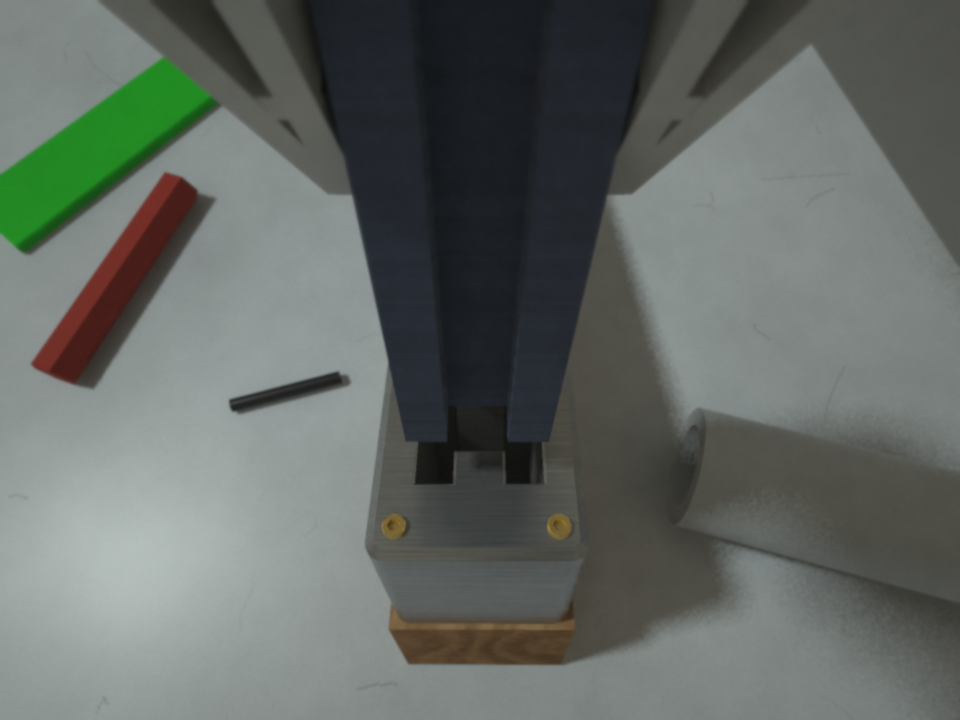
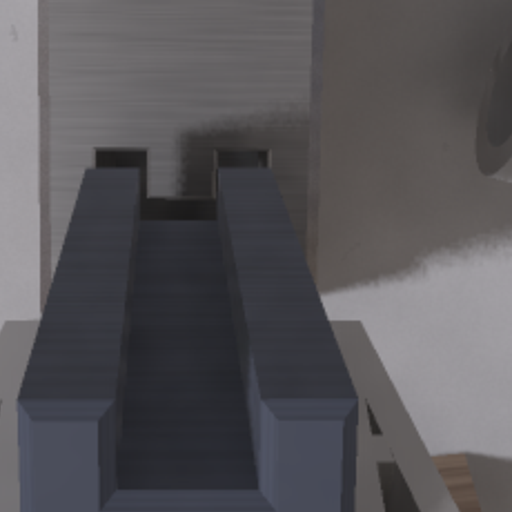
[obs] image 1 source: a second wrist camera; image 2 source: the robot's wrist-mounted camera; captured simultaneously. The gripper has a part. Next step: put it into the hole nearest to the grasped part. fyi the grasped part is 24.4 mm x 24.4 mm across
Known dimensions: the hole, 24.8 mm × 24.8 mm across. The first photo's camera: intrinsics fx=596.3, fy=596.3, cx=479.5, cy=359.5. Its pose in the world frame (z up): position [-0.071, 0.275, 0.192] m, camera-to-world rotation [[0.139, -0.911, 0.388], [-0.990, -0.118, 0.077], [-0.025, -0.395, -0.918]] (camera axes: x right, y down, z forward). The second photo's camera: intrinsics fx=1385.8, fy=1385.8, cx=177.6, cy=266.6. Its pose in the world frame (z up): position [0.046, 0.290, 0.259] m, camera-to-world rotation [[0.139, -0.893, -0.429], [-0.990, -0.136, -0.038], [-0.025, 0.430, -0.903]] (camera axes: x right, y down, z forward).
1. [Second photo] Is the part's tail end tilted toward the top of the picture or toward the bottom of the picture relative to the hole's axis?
Down
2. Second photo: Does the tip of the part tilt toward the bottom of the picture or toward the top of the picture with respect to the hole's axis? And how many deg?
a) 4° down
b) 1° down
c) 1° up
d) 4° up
d
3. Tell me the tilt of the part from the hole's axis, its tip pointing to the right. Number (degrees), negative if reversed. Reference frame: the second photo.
-2
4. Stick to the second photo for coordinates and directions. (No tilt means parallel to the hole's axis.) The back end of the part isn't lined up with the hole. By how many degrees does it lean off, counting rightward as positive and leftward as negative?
+2°
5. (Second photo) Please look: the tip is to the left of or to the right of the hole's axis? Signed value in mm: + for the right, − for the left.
-0.1
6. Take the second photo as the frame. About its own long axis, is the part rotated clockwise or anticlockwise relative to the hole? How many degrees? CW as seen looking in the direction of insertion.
0°
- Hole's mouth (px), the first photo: x=479, y=426
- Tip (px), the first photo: x=477, y=384
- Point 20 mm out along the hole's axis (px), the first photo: x=477, y=367
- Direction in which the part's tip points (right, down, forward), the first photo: [-0.01, 0.56, 0.83]
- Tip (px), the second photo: x=178, y=255
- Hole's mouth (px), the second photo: x=181, y=236
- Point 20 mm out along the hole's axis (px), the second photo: x=177, y=261
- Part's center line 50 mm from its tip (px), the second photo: x=182, y=380
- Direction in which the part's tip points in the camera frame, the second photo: [-0.01, -0.26, 0.97]
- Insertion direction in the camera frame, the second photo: [0.02, -0.19, 0.98]
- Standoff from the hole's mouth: 15.0 mm
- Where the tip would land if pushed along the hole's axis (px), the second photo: x=180, y=236
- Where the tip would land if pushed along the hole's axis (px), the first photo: x=479, y=427
